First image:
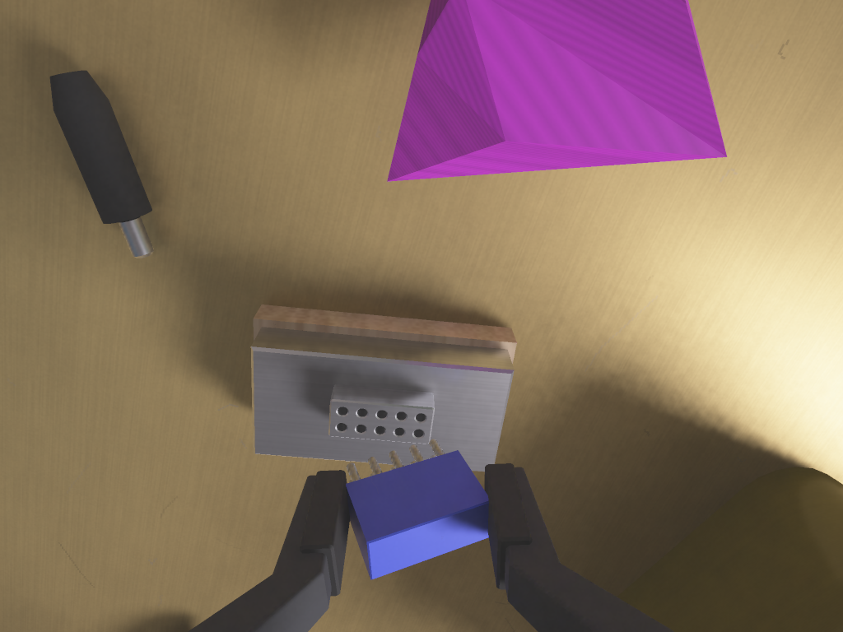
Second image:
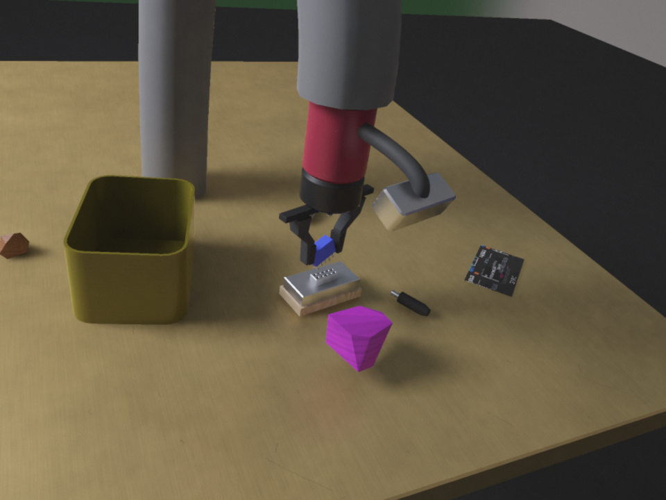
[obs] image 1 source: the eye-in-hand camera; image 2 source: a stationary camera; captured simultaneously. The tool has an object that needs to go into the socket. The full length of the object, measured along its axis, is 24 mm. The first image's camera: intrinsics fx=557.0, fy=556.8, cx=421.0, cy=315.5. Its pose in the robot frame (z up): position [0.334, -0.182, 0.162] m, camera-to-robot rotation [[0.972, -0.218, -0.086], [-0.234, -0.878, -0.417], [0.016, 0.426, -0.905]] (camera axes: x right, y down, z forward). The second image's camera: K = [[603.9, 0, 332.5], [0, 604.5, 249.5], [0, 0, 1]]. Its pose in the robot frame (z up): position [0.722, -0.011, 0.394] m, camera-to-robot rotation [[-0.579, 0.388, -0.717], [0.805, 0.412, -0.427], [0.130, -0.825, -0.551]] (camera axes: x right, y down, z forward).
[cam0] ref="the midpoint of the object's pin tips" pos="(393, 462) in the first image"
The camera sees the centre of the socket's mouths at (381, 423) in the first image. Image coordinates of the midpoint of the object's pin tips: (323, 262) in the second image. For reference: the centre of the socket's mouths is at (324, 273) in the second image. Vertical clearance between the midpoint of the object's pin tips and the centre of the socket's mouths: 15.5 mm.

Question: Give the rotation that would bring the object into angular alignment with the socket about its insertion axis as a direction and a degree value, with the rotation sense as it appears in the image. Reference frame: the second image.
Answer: clockwise 8 deg
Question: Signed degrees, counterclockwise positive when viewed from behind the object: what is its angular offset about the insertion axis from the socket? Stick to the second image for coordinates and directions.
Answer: +8
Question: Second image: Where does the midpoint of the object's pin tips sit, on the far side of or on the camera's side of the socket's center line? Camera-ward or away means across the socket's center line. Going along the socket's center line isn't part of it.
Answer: Camera's side
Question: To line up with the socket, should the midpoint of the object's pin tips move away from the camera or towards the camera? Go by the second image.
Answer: Away
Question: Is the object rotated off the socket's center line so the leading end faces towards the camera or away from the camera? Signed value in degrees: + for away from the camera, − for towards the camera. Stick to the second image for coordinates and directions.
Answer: 13
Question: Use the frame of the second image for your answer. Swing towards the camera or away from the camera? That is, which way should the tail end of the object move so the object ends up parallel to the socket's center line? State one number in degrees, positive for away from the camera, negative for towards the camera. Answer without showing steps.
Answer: 13
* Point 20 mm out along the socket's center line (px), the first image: (376, 475)
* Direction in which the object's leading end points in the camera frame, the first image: [-0.37, -0.45, 0.81]
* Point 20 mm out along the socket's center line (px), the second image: (327, 257)
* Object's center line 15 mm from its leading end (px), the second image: (320, 251)
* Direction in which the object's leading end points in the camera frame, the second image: [0.18, 0.70, 0.69]
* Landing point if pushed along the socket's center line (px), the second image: (321, 274)
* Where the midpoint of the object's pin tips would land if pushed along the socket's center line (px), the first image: (395, 422)
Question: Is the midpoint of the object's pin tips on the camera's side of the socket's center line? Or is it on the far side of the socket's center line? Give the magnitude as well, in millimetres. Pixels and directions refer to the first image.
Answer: 0 mm
